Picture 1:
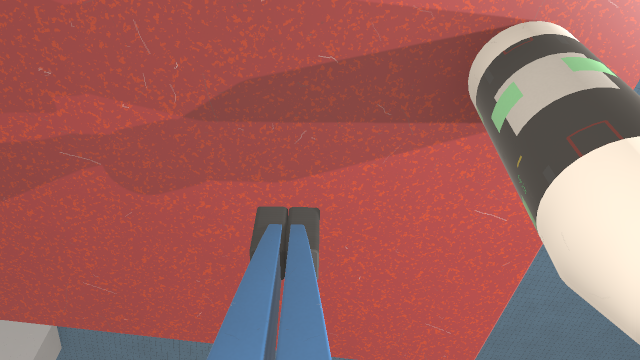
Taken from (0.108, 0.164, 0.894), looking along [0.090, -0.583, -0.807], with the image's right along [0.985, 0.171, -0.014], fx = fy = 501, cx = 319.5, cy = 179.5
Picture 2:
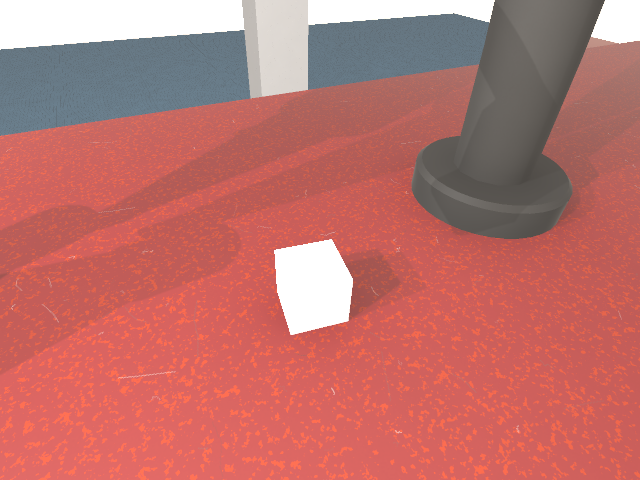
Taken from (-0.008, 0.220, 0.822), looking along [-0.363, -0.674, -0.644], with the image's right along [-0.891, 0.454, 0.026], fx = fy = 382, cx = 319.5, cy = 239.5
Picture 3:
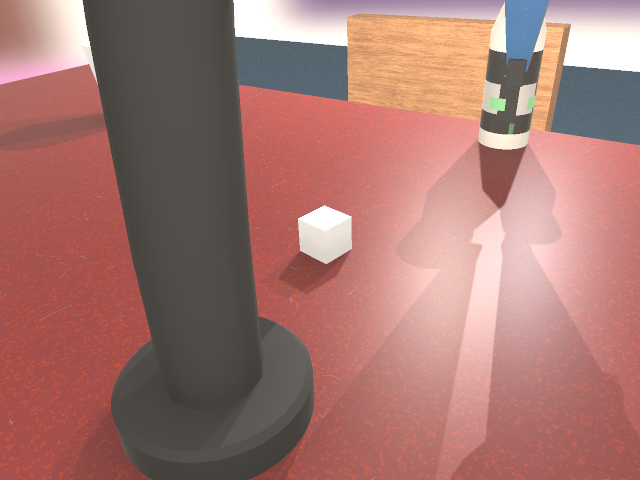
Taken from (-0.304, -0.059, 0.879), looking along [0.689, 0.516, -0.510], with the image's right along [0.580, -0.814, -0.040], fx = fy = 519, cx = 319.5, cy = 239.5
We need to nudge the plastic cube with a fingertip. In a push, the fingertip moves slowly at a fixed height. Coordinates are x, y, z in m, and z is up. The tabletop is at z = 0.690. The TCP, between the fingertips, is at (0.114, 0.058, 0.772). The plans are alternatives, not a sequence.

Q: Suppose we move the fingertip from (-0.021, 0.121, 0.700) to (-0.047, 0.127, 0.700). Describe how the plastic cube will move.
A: It slides, and turns counterclockwise by about 25° (seen from above).

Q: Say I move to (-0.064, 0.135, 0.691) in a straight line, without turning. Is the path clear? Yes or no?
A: No

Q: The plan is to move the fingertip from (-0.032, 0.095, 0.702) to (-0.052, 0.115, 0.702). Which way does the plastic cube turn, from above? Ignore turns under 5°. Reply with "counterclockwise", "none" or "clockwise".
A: clockwise

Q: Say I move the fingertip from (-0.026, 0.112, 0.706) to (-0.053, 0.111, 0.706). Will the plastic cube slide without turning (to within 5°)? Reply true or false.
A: false

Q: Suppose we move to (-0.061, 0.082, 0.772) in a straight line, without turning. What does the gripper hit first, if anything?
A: Nothing

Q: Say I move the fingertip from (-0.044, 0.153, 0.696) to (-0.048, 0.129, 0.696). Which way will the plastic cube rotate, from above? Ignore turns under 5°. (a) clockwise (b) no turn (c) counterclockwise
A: a

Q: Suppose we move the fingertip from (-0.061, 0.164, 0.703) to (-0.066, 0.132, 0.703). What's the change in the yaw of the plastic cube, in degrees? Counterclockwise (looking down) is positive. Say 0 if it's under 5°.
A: 22

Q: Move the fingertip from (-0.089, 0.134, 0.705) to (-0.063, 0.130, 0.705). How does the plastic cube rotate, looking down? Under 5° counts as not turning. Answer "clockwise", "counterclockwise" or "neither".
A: clockwise

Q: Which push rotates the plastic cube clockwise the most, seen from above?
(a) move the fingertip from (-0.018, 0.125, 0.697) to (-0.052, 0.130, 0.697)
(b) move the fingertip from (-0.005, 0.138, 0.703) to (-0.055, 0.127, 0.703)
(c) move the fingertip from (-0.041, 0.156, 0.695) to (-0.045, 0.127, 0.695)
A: (c)
